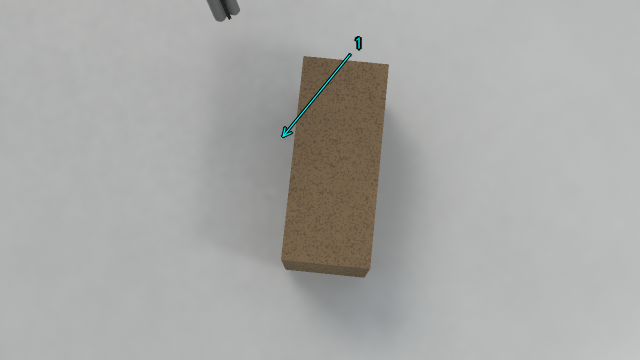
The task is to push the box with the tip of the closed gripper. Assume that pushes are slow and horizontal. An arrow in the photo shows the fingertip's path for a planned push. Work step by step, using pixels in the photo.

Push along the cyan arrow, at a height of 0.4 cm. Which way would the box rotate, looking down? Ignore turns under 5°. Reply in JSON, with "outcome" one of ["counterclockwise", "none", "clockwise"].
Center of mass: (335, 171)
Path: (349, 54) to (283, 136)
Looking along the push, its line passes 4.5 cm right of the center of mass.
Pushing on the right turns it counterclockwise.
Answer: {"outcome": "counterclockwise"}
